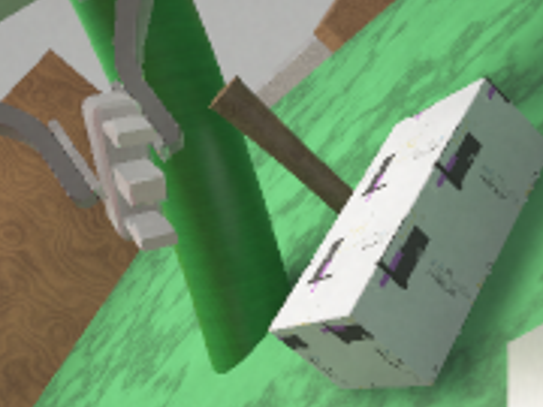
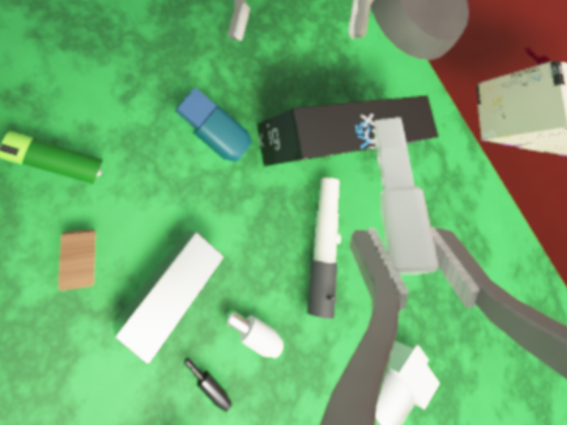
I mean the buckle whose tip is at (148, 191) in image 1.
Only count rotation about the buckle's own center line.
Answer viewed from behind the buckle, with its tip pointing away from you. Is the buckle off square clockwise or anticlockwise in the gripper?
anticlockwise
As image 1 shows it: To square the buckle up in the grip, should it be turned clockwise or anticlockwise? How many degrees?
21° anticlockwise
